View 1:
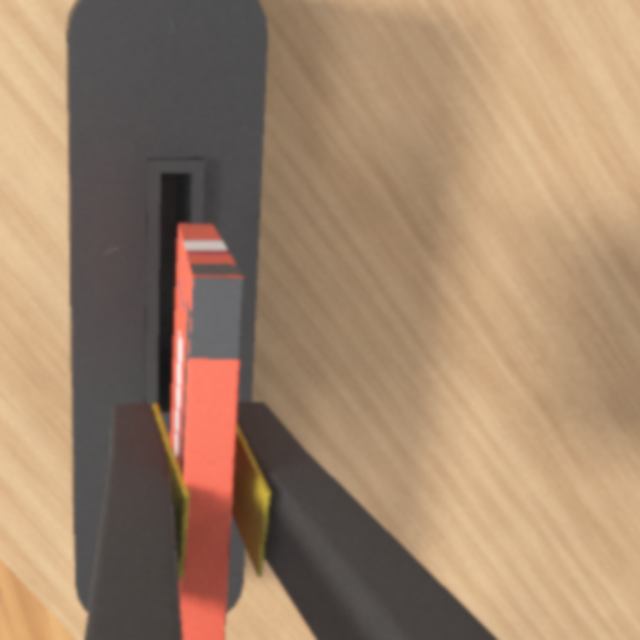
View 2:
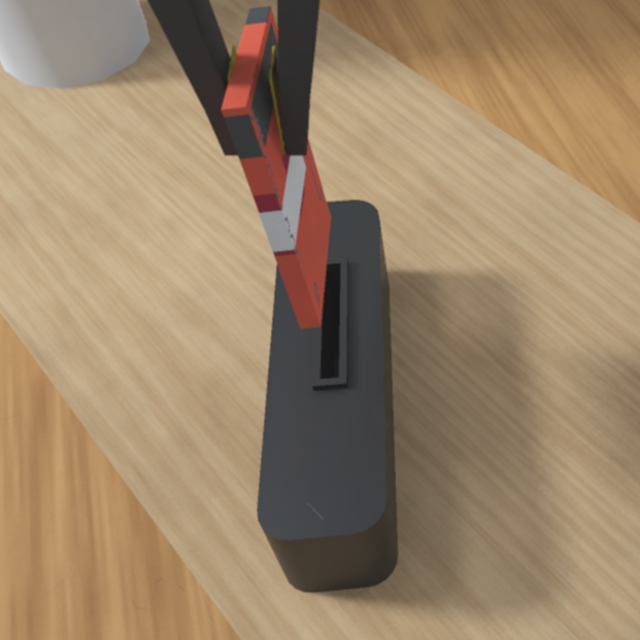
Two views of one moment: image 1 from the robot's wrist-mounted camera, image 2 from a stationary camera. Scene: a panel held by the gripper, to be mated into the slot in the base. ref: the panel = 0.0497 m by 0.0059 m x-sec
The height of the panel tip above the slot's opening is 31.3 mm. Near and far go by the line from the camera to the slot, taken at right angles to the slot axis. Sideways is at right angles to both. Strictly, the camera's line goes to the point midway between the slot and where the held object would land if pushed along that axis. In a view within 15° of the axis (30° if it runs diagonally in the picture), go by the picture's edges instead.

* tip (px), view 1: [189, 362]
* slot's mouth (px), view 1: [173, 297]
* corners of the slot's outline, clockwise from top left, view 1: [160, 172], [192, 172], [186, 412], [157, 412]
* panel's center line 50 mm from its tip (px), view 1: [200, 430]
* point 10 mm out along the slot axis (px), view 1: [178, 309]
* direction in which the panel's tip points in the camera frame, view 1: [0.06, -0.27, 0.96]
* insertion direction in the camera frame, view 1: [-0.02, -0.37, 0.93]
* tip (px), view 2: [316, 269]
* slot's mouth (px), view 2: [330, 317]
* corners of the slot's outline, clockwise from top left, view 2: [323, 264], [340, 263], [339, 377], [319, 379]
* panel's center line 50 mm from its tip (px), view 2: [275, 139]
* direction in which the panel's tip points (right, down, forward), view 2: [0.09, 0.71, 0.70]
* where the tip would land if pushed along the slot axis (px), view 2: [330, 328]
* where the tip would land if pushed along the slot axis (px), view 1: [174, 318]

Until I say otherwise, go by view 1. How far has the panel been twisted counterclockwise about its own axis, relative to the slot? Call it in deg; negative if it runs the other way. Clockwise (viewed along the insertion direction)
-1

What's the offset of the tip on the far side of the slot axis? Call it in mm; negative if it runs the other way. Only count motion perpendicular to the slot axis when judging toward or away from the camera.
4.3

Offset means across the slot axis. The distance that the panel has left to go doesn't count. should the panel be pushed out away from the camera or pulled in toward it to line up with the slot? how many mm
pulled in toward the camera, 4.3 mm

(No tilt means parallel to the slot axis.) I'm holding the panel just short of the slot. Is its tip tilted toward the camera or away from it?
Away from the camera.

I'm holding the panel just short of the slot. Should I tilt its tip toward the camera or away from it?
Toward the camera.
